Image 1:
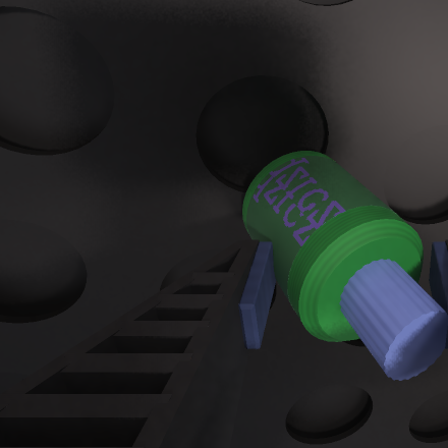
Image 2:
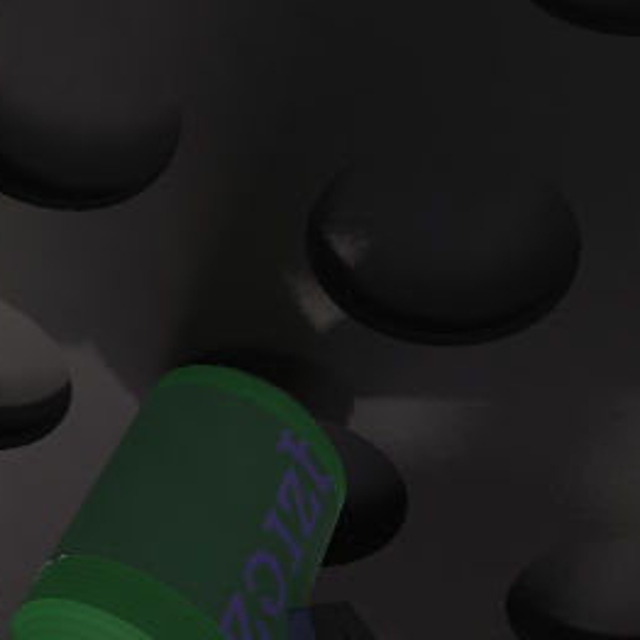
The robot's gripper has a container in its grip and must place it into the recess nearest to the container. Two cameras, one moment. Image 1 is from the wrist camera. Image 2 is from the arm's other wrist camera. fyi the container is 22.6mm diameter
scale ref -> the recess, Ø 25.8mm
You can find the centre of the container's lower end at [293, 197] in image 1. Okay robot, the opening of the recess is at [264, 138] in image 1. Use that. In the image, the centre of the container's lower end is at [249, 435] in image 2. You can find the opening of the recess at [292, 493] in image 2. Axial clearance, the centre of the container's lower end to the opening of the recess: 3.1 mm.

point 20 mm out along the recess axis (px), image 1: [270, 188]
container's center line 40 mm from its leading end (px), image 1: [405, 329]
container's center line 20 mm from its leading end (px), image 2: [168, 601]
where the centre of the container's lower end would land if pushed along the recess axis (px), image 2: [252, 411]
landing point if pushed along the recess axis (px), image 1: [291, 190]

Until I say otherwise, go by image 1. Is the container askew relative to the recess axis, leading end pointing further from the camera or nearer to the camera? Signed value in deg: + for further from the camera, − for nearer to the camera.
-1

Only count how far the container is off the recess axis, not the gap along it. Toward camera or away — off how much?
12.7 mm away from the camera.

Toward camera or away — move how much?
12.7 mm toward the camera.

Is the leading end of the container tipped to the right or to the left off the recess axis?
left

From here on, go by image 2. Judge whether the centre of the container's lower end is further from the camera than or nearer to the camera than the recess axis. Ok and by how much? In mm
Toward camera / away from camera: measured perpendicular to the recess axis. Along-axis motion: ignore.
nearer, 12.2 mm
